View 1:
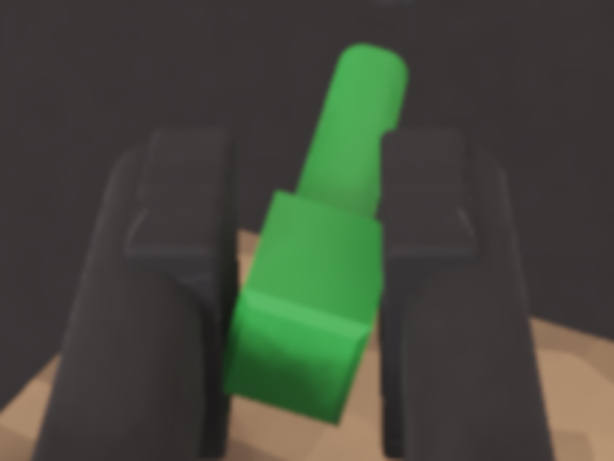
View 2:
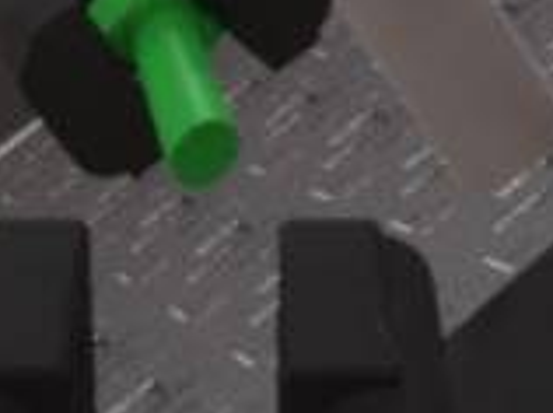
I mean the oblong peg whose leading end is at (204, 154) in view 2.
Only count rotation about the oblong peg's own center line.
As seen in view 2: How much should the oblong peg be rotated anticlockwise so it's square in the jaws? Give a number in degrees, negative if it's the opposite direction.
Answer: -15

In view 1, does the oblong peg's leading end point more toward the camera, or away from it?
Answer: Away

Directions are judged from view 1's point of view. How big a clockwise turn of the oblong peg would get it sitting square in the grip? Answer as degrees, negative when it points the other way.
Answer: -15
